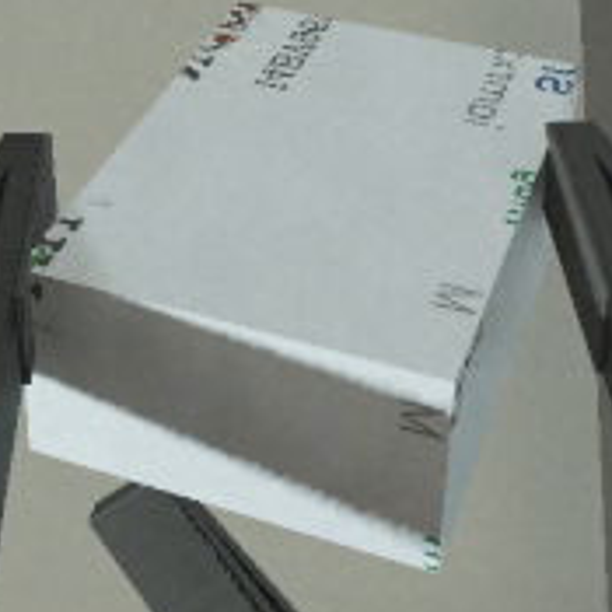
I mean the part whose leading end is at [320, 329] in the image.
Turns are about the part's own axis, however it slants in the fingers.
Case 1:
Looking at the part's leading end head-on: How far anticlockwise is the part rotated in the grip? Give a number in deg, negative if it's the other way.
+22
